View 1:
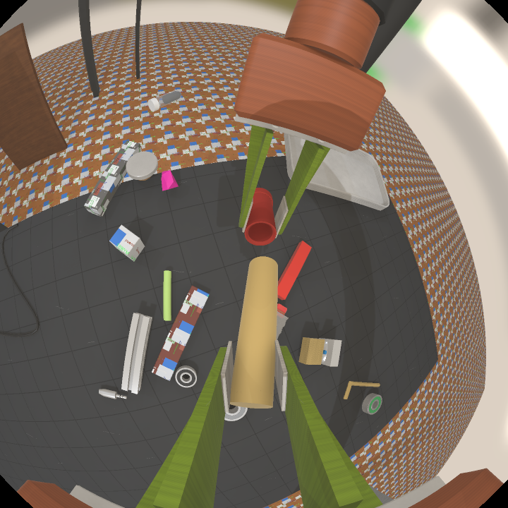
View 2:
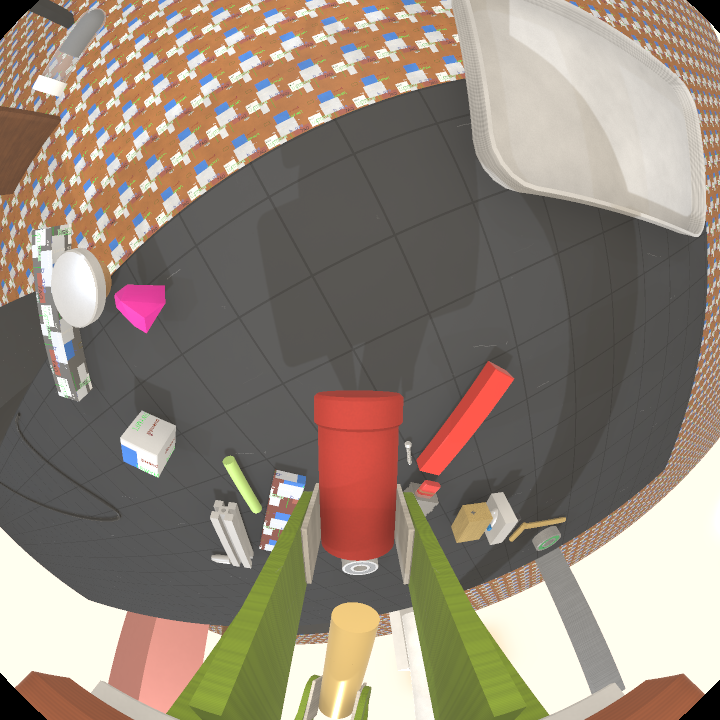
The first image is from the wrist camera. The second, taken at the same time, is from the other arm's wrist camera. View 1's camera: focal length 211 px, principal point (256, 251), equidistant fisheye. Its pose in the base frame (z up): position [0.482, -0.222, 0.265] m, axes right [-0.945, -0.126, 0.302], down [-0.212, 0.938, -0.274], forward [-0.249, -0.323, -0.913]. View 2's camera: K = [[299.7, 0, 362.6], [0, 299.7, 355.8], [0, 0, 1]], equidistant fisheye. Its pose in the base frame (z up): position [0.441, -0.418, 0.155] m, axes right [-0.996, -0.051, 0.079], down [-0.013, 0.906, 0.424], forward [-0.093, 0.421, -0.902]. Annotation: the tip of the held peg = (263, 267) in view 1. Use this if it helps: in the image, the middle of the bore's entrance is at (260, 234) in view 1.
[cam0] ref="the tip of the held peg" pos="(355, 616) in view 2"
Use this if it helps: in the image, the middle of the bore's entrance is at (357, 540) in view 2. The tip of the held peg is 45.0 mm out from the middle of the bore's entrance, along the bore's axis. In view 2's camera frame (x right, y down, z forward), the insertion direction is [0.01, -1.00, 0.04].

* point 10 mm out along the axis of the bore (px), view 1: (261, 241)
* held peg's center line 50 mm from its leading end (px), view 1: (258, 323)
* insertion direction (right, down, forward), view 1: [-0.03, -0.71, 0.71]
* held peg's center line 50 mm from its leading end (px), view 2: (344, 670)
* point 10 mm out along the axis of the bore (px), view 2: (357, 558)
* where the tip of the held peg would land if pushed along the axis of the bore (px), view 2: (355, 546)
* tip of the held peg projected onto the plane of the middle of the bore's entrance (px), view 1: (261, 230)

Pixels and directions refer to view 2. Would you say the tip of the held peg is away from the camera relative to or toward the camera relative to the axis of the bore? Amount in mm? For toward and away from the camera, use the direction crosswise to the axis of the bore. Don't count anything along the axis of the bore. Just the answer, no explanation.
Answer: toward, 4.5 mm

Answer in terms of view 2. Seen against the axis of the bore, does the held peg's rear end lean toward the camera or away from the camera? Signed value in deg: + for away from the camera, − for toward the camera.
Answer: -2

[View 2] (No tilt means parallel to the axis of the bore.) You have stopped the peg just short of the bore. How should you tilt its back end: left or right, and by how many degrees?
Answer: Right, 7°

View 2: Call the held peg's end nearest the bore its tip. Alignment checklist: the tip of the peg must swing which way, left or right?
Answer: left

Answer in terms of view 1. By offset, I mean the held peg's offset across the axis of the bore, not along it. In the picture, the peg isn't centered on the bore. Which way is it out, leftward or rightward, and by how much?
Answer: Rightward, 0.7 mm

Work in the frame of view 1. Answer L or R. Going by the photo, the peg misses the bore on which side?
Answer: R
